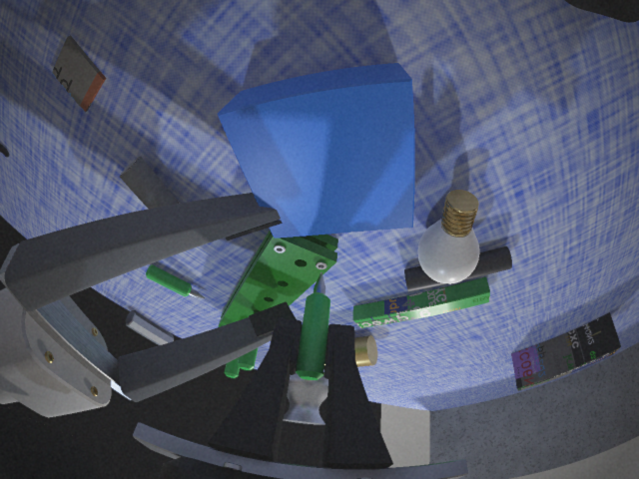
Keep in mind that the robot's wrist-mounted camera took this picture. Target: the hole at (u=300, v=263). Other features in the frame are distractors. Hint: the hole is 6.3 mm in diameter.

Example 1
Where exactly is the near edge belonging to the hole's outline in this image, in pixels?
(301, 259)

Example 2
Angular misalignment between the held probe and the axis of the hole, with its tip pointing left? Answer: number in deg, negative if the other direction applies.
0

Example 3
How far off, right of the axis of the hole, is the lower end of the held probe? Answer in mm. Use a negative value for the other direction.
10.7

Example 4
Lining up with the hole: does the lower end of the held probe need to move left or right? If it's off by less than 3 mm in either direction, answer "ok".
left

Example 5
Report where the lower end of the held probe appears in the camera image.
(321, 272)

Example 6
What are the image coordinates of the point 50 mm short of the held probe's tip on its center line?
(309, 376)

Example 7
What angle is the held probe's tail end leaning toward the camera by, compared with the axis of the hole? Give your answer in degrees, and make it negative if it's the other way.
-1

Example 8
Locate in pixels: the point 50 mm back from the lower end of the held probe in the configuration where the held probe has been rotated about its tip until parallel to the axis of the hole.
(310, 376)

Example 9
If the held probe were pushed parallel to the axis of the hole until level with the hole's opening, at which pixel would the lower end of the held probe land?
(322, 265)
